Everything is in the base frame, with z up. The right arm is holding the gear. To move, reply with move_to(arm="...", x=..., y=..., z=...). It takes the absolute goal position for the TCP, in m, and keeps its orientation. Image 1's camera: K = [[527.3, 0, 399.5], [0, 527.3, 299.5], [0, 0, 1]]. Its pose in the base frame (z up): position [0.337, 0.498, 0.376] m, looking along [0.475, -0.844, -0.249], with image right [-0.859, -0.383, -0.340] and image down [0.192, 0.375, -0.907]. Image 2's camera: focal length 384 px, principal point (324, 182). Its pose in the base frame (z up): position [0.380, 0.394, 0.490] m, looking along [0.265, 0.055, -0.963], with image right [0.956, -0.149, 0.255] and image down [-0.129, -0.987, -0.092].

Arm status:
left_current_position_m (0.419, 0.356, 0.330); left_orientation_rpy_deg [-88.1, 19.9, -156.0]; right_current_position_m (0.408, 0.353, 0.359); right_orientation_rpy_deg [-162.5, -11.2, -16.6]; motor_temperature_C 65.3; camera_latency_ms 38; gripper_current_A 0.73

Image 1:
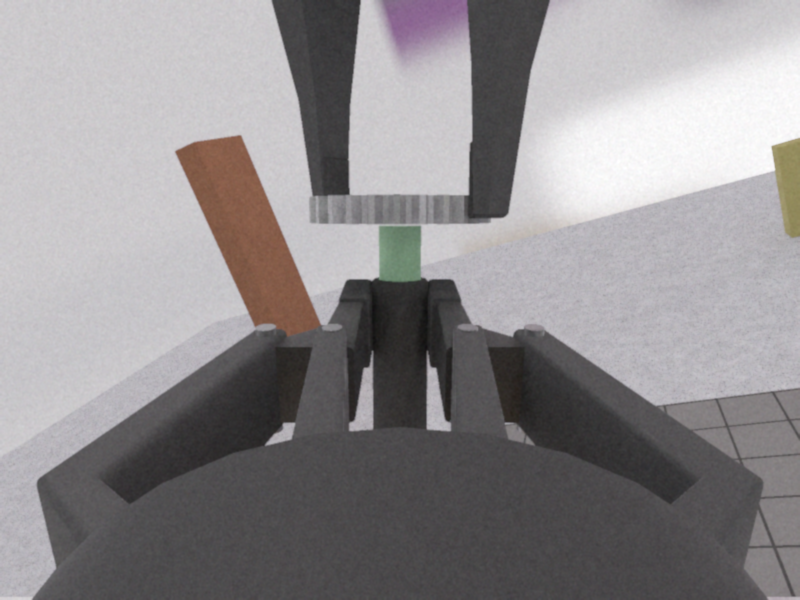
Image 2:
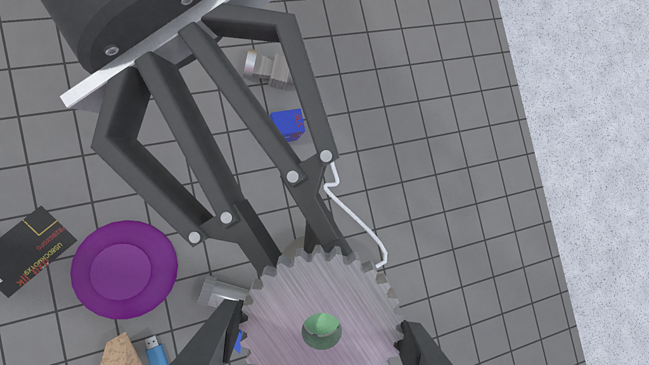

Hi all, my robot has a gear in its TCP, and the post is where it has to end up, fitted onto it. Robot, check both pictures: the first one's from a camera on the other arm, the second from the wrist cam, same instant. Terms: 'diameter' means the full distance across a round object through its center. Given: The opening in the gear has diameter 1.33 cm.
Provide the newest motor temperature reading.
65.3 C
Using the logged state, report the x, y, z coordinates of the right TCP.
(0.408, 0.353, 0.359)
